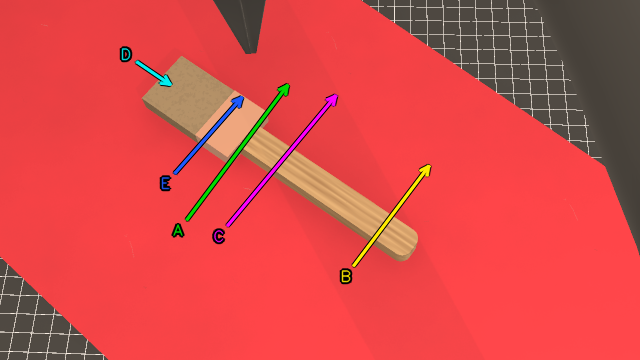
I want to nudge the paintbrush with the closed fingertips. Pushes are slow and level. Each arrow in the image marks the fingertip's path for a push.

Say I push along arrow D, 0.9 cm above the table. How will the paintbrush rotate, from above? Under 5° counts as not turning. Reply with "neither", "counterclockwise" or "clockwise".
neither
